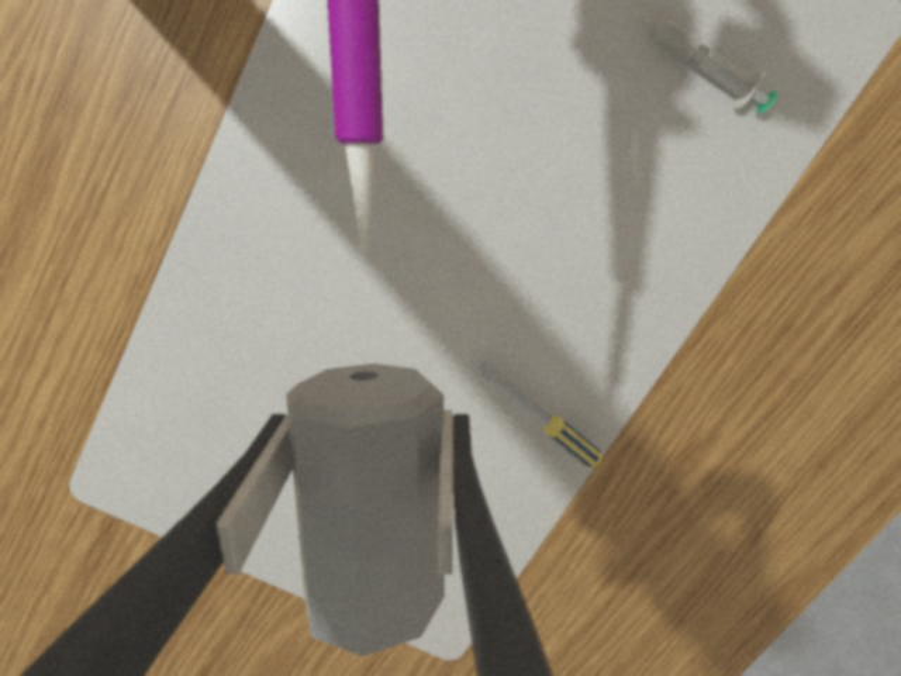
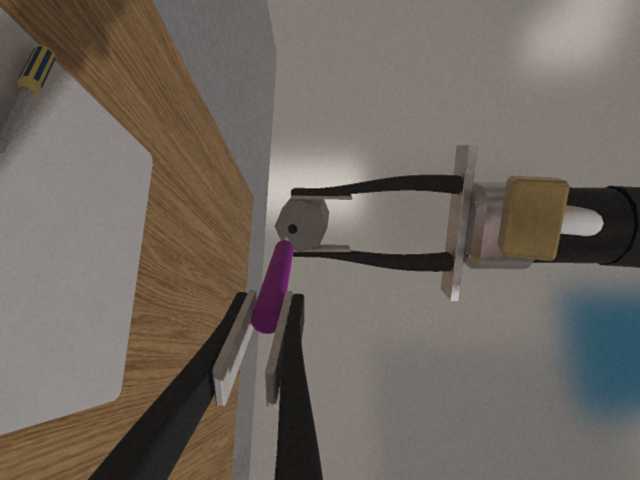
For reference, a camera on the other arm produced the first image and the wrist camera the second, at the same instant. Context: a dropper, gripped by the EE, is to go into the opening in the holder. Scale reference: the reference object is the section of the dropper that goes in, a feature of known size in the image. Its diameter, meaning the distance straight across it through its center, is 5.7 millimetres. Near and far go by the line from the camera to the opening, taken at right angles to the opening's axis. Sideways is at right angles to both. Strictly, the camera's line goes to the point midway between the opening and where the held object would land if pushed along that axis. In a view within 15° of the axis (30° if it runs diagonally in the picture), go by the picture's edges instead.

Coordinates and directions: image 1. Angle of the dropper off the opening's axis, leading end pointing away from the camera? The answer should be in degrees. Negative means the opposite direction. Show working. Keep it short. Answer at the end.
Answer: If it were straight, the dropper would be seen about 84° from end-on
It's seen about 80° from end-on
Its back end leans 84 - 80 = 4° towards the camera, so its leading end points away from the camera
Answer: +4

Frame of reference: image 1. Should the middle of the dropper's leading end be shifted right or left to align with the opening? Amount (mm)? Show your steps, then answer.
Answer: Leading end at (364, 252), opening at (363, 375)
Gap along the axis ≈ 27.3 mm
Pushed straight in, it lands at (370, 376)
Its miss has a component of 6.3 px right
Scale that way ≈ 4.52 px/mm
Offset = 6.3 / 4.52 = 1.4 mm
Answer: Left, 1.4 mm
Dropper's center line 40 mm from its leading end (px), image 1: (354, 36)
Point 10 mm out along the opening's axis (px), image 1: (361, 332)
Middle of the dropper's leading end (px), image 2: (287, 237)
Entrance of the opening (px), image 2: (292, 229)
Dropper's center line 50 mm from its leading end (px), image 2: (279, 267)
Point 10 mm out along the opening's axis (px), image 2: (290, 232)
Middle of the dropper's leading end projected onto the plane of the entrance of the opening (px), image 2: (292, 226)
